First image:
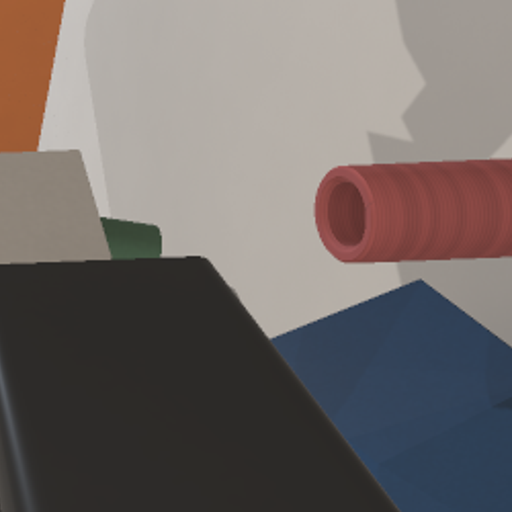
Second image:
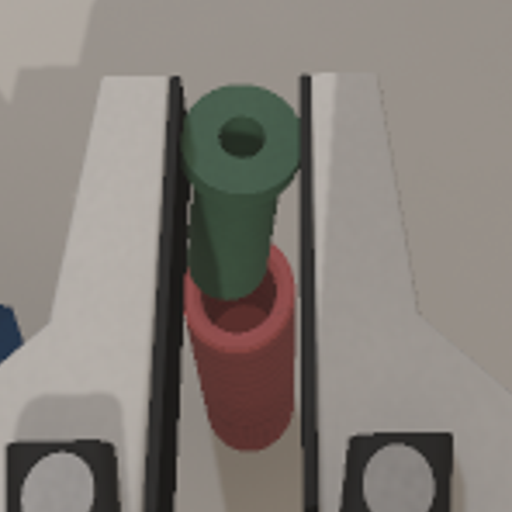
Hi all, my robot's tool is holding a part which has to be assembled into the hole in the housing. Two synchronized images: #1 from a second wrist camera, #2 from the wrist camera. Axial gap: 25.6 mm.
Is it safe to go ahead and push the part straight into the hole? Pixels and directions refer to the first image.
Not yet. Tilt the part's back end 11° toward the bottom of the picture, pivoting on its tip. Shift the part 4.0 mm toward the top of the picture and 2.5 mm away from the viewer. Then guide it straight in.

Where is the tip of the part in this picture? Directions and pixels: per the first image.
(151, 254)

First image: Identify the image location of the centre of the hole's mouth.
(340, 214)

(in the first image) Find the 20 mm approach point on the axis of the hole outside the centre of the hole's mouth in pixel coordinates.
(185, 221)

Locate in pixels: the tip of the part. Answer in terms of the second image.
(227, 259)

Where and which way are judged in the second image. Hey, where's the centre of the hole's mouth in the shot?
(238, 290)

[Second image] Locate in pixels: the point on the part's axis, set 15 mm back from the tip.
(238, 171)

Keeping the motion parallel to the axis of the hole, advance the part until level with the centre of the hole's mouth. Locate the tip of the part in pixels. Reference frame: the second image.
(236, 336)

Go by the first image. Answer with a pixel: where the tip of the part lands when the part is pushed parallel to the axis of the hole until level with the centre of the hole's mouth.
(356, 245)

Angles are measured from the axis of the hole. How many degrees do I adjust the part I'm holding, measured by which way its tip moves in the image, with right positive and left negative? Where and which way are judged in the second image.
7°
